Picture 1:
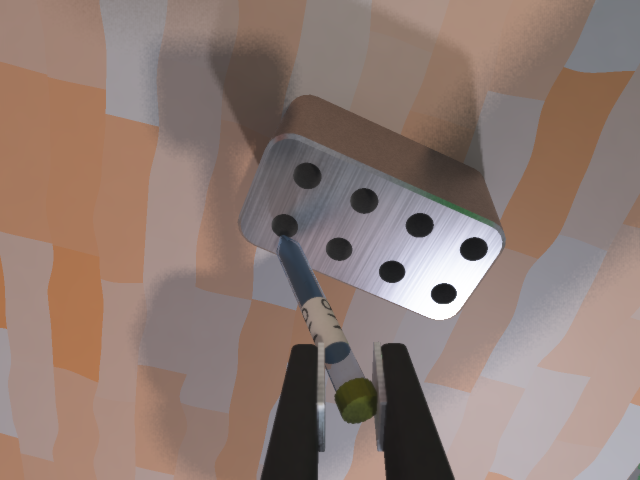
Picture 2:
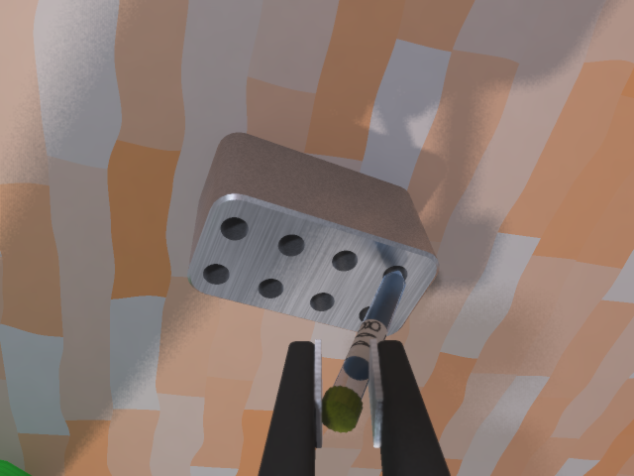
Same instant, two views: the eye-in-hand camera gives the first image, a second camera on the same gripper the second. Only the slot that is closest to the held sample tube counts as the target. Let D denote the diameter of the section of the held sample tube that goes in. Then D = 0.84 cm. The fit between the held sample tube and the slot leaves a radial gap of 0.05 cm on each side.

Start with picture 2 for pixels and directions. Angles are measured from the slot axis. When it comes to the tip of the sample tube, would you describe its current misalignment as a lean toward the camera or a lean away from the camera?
Away
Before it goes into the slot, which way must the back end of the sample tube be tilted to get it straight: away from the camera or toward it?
The back end must be tilted 16° away from the camera.
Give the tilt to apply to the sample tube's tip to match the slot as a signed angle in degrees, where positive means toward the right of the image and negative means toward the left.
-20°
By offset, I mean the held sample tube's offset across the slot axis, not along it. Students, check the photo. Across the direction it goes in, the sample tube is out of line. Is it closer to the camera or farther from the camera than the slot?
Closer
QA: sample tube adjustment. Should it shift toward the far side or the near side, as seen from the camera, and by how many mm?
Far side, 2.9 mm
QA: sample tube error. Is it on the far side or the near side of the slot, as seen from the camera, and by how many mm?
Near side, 2.9 mm
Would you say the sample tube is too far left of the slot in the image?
No
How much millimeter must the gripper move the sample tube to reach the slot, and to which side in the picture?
1.4 mm to the left
